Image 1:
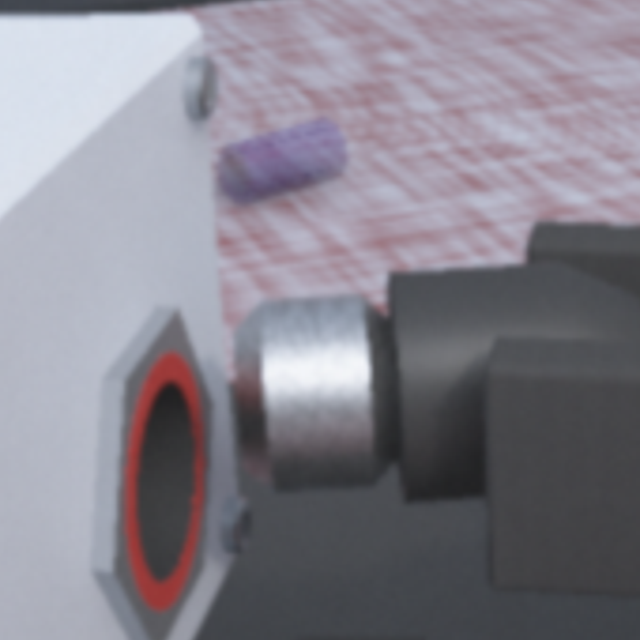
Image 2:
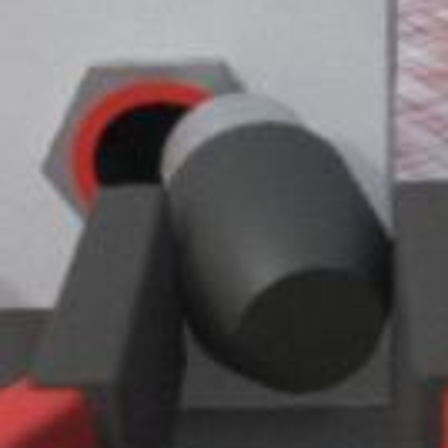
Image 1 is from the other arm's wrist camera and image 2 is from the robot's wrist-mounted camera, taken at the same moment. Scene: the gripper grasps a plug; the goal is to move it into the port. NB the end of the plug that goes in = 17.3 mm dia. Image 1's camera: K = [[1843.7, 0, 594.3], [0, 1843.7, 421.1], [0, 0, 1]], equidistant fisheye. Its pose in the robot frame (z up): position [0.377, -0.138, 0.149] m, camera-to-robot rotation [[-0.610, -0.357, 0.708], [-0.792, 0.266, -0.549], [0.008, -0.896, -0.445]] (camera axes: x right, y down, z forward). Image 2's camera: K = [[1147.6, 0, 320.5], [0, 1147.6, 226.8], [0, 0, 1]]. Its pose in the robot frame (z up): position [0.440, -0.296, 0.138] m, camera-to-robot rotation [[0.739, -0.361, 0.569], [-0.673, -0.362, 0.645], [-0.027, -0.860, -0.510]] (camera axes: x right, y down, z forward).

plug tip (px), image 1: (238, 399)
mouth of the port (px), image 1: (167, 481)
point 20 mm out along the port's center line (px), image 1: (394, 494)
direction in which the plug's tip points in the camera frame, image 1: [-0.99, 0.07, -0.15]
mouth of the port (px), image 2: (165, 167)
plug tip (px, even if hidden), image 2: (234, 153)
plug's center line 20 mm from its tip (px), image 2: (272, 240)
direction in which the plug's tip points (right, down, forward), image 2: [-0.25, -0.49, 0.84]
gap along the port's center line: 4.4 mm
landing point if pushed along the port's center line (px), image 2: (237, 136)
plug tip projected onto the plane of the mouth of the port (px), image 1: (191, 396)
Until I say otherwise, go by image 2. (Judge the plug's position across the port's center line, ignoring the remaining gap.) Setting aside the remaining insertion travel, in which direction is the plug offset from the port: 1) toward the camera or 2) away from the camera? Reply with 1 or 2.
1
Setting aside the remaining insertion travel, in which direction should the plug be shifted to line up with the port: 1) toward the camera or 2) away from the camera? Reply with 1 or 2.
2
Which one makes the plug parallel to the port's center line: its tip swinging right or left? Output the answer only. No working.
right
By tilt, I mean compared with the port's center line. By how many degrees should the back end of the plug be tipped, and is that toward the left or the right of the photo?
14.1°, toward the left.
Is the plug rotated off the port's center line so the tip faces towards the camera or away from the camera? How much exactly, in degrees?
4.0° away
